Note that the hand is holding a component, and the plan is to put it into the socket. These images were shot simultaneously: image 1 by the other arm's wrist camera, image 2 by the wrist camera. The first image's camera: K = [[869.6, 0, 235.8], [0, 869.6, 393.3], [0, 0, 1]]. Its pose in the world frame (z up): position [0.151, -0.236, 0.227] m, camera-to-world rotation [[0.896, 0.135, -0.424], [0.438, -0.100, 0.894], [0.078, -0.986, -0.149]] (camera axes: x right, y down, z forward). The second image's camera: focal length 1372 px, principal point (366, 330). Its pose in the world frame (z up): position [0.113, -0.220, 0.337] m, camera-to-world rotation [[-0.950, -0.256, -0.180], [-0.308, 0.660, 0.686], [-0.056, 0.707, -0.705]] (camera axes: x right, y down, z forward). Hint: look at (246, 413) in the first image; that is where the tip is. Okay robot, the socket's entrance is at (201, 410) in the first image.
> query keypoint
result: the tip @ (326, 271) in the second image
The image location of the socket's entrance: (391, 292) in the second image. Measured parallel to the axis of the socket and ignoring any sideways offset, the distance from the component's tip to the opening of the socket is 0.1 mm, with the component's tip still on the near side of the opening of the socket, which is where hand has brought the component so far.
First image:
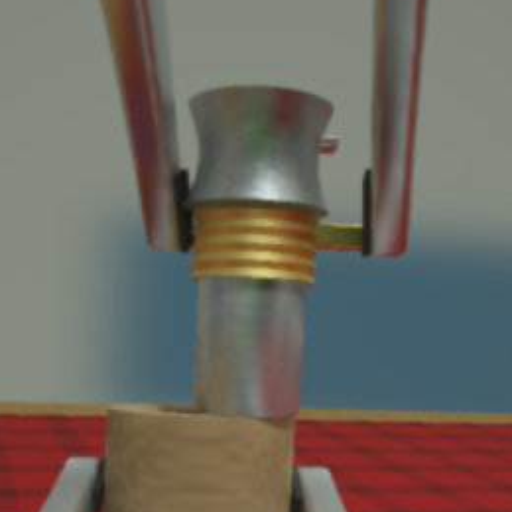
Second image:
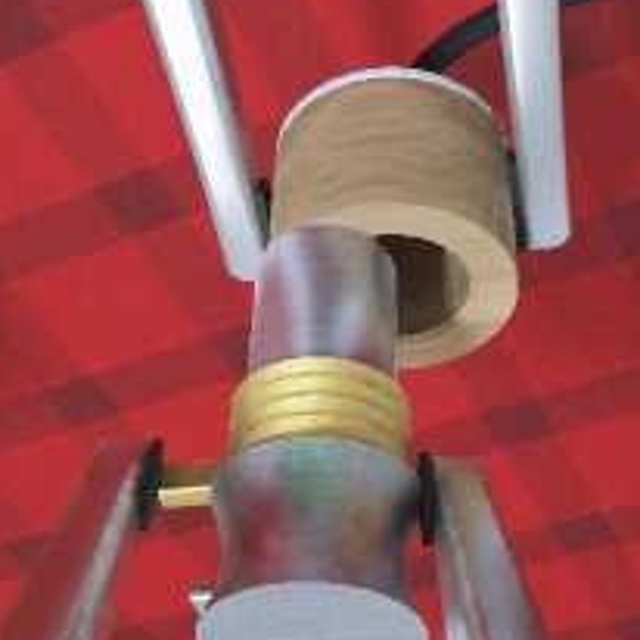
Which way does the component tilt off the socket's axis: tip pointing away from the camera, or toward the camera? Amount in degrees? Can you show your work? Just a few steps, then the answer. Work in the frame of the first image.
If it were straight, the component would be seen about 86° from end-on
It's seen about 86° from end-on
Its tail end leans 86 - 86 = 0°
So: 0°
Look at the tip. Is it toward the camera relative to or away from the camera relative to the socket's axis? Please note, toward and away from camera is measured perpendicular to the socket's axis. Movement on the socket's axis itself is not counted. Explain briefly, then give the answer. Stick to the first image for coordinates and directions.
The first image: tip at (246, 413), socket at (201, 410)
The second image: tip at (326, 271), socket at (391, 292)
Let g be the gap along the axis, d the offset away from the first image's camera, and s the offset to the right in the first image
s ≈ 8.2 mm
In the first image it looks -0.2 mm out along the axis: 1.0 g + 0.06 d = -0.2
In the second image it looks -2.8 mm out along the axis: 0.76 g + 0.65 d + 0.09 s = -2.8
Solving: g = 0.1 mm, d = -5.6 mm
So: Toward
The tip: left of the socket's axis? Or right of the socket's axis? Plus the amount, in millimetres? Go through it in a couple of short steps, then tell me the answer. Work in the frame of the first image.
Tip at (246, 413), socket at (201, 410)
Gap along the axis ≈ 0.1 mm
Pushed straight in, it lands at (246, 414)
Its miss has a component of 44.6 px right
Scale that way ≈ 5.43 px/mm
Offset = 44.6 / 5.43 = 8.2 mm
So: Right, 8.2 mm
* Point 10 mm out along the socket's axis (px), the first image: (204, 356)
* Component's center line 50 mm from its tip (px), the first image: (259, 134)
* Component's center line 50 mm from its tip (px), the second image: (313, 602)
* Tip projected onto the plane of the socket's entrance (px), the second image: (326, 270)
